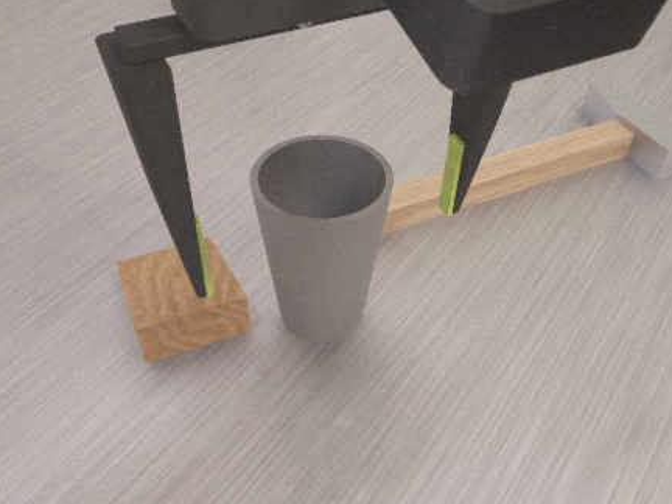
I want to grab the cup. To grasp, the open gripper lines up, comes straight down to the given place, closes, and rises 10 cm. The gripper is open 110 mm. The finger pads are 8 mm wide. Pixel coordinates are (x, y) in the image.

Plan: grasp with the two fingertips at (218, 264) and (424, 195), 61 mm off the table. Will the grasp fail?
No
